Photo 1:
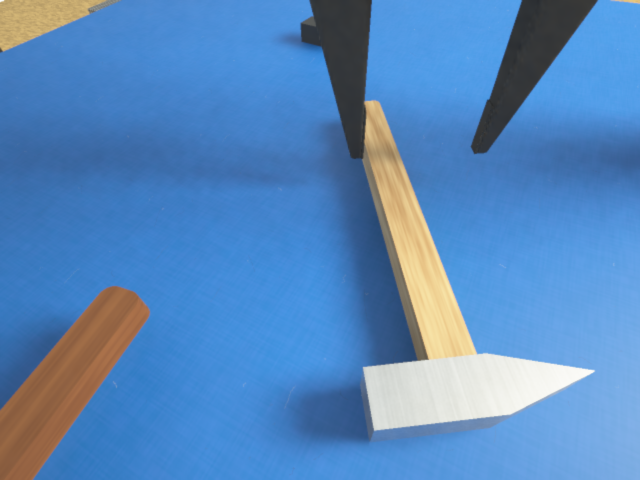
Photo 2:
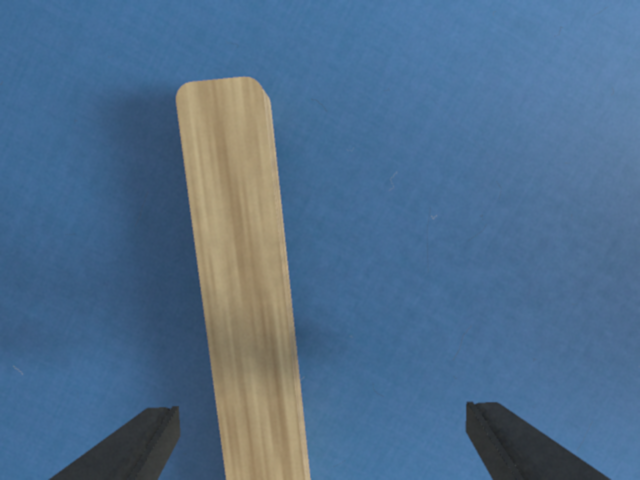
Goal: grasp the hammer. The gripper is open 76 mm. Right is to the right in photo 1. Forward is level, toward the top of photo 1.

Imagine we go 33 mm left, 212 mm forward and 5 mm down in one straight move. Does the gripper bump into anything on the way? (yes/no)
no
